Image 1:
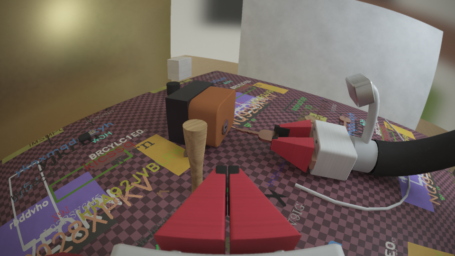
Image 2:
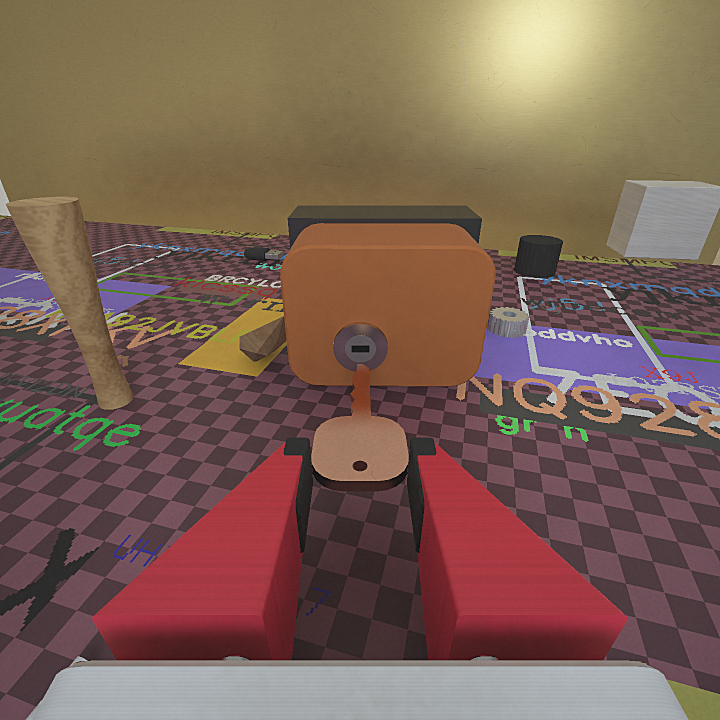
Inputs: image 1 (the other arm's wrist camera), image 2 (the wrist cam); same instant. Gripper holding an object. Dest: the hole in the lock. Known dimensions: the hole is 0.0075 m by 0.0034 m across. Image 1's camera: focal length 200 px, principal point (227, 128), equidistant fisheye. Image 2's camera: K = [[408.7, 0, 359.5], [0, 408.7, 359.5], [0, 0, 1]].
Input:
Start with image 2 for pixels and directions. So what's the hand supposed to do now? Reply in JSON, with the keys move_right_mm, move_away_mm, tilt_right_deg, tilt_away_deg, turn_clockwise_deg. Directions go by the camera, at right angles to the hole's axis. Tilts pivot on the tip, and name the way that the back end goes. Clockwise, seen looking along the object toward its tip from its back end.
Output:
{"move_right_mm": 0.0, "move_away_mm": 0.0, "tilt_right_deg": -1, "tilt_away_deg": 0, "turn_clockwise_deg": 0}
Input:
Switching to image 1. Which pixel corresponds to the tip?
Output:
(235, 129)
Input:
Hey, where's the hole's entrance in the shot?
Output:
(225, 127)
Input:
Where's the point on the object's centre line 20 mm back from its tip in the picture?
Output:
(249, 132)
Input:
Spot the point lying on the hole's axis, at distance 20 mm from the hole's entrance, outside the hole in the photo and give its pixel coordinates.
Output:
(239, 130)
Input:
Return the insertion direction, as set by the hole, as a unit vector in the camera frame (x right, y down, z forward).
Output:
[-0.95, -0.20, 0.24]
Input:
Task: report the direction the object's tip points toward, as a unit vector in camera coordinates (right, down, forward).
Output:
[-0.95, -0.20, 0.23]
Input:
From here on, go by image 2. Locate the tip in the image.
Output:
(359, 367)
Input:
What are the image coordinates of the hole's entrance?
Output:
(360, 349)
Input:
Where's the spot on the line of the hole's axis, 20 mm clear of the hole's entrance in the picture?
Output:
(359, 374)
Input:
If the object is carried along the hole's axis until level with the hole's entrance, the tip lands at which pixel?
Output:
(360, 349)
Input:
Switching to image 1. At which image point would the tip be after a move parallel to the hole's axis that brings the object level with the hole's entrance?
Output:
(225, 127)
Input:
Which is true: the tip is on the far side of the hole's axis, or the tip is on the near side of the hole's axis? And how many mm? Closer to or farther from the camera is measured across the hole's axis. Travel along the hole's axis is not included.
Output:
0 mm
